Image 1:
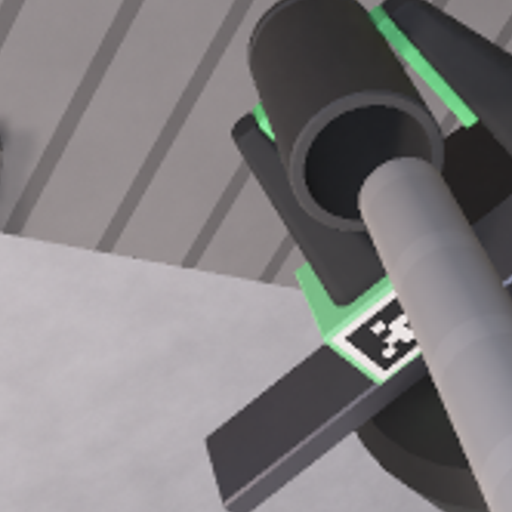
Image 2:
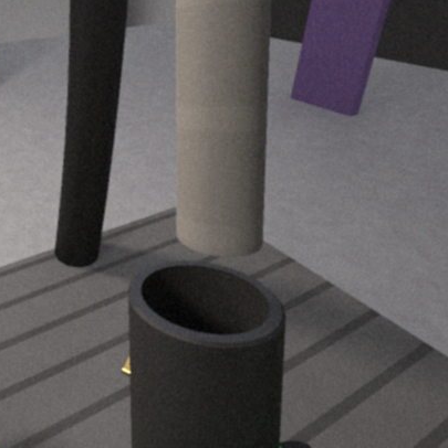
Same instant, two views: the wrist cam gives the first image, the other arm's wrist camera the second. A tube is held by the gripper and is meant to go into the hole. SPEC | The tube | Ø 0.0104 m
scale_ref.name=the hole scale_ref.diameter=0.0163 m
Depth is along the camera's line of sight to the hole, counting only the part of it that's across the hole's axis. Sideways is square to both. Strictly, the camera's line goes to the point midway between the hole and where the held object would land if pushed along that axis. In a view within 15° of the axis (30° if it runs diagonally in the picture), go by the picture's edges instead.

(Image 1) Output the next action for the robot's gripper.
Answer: It's lined up and straight, so push it straight in.

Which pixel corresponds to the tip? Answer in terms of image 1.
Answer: x=402, y=196

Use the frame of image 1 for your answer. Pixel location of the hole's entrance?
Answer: x=368, y=164

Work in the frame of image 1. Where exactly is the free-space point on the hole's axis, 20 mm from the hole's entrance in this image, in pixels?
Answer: x=412, y=254

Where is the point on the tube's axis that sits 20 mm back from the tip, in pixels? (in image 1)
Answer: x=452, y=297

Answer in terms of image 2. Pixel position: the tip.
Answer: x=218, y=237

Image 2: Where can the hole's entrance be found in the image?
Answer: x=202, y=295

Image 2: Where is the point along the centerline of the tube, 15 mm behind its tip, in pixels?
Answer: x=219, y=126

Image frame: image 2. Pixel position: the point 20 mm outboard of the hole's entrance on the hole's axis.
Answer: x=203, y=154

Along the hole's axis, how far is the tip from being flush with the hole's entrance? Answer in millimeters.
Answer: 9 mm

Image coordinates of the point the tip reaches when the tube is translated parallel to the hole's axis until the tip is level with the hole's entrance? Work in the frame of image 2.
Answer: x=217, y=297

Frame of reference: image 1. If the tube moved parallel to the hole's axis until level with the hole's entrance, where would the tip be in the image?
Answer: x=383, y=159

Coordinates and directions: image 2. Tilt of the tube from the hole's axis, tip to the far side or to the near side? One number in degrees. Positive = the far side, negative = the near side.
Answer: 0
